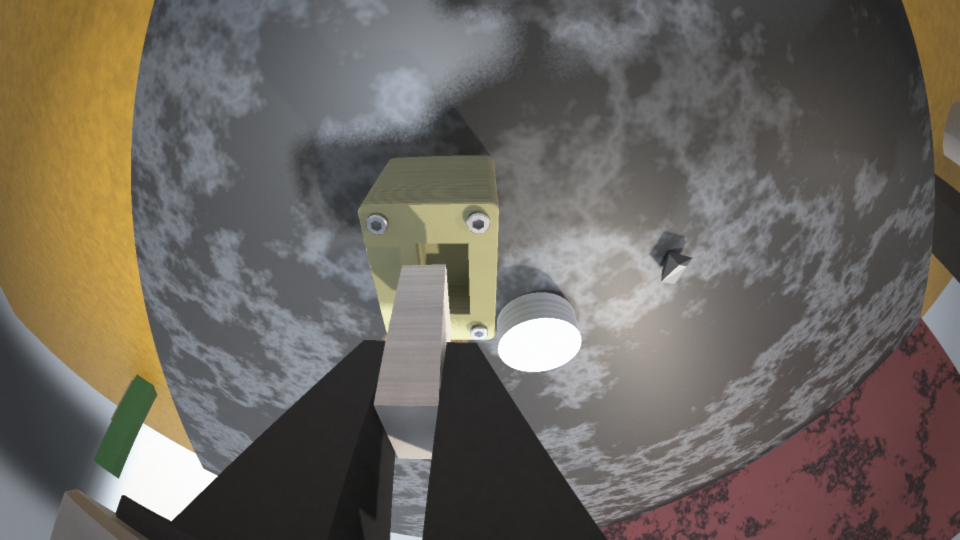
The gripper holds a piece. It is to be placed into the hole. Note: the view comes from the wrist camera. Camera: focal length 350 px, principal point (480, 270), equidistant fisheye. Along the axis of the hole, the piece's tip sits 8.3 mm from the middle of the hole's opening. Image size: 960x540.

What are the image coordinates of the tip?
(428, 299)

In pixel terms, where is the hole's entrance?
(444, 281)

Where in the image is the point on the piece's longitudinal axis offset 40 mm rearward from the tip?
(416, 421)

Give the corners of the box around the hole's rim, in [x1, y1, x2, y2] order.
[415, 243, 470, 314]

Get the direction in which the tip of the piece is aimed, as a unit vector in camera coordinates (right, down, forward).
[-0.04, -0.59, 0.80]

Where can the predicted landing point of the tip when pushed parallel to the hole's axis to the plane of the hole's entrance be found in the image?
(431, 281)

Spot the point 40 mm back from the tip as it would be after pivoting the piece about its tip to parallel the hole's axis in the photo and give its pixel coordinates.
(409, 423)

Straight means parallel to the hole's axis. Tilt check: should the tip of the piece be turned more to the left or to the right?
right

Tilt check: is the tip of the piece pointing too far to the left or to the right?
left

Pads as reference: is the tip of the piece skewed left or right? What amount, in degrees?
left, 2°

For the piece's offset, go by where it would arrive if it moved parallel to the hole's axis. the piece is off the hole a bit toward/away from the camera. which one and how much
away, 1 mm

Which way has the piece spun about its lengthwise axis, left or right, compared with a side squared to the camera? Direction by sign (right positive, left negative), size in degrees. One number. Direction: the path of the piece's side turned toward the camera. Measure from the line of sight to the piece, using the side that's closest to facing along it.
-10

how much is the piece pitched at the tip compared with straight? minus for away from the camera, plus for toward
-2°

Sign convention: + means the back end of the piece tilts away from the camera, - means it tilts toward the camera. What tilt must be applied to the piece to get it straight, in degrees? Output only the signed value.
+2

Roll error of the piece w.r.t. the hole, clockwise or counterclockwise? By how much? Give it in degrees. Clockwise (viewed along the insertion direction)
0°
